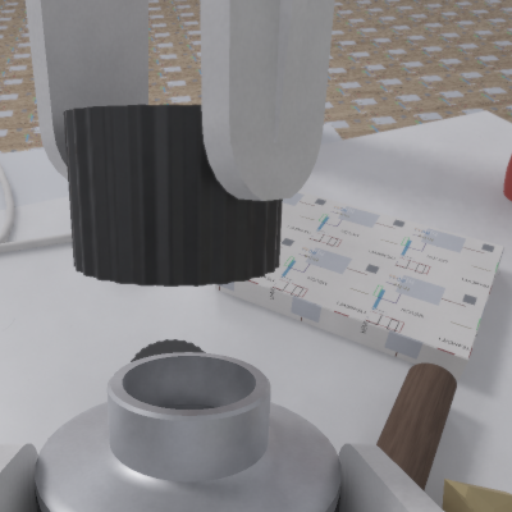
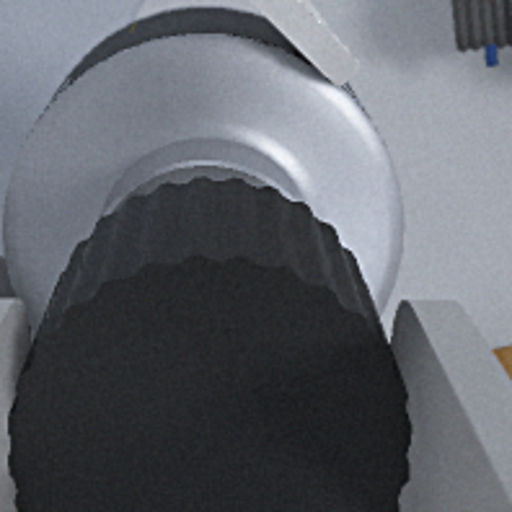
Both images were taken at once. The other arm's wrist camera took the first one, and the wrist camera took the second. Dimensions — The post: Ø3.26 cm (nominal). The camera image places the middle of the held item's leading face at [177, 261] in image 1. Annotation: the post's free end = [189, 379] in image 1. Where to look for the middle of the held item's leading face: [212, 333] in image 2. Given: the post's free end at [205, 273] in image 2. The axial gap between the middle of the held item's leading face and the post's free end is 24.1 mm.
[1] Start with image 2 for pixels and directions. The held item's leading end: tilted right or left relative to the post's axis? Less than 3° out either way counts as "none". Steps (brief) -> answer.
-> Leading end at [212, 333]
20 mm back along its center line: [211, 418]
If it were straight, that would be at [213, 421]
The difference has a component of 1.5 px left
At about 10.27 px/mm, that's 1.5 / 10.27 = 0.1 mm
Its rear end leans asin(0.1 / 20) = 0° that way
Final answer: none

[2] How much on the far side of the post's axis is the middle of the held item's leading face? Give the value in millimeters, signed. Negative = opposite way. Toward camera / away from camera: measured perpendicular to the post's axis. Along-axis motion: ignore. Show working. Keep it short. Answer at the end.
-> Image 2: leading end at [212, 333], post at [205, 273]
Image 1: leading end at [177, 261], post at [189, 379]
Let g be the gap along the axis, d the offset away from image 2's camera, and s the offset to the right in image 2
s ≈ 0.9 mm
In image 2 it looks 6.7 mm out along the axis: 0.37 g + 0.93 d - 0.01 s = 6.7
In image 1 it looks 21.7 mm out along the axis: 0.92 g + 0.28 d + 0.28 s = 21.7
Solving: g = 24.0 mm, d = -2.3 mm
Final answer: -2.3

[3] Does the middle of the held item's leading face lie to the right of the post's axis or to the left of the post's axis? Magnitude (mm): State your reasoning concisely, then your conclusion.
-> Leading end at [212, 333], post at [205, 273]
Gap along the axis ≈ 24.1 mm
Pushed straight on, it lands at [211, 258]
Its miss has a component of 6.7 px right
Scale that way ≈ 7.23 px/mm
Offset = 6.7 / 7.23 = 0.9 mm
Final answer: 0.9 mm right

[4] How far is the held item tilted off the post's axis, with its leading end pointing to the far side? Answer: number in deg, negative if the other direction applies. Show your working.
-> Leading end at [212, 333]
20 mm back along its center line: [211, 418]
If it were straight, that would be at [213, 421]
The difference has a component of 3.5 px to the near side
At about 9.42 px/mm, that's 3.5 / 9.42 = 0.4 mm
Its rear end leans asin(0.4 / 20) = 1° that way, so its leading end points to the far side
Final answer: +1

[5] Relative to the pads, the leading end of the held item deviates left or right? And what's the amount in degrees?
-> 0°
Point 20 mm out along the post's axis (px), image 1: [189, 282]
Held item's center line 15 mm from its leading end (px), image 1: [176, 179]
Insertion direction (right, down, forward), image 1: [-0.01, 0.96, 0.27]
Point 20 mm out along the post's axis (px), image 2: [204, 336]
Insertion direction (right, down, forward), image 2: [-0.05, -0.19, 0.98]
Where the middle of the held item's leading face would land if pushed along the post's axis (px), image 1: [177, 381]

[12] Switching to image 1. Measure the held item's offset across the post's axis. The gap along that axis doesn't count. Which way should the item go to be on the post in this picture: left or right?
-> right

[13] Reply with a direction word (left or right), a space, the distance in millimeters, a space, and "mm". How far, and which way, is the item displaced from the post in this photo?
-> left 2.3 mm

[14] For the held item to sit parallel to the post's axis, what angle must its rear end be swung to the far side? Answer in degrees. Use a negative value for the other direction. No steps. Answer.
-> +1
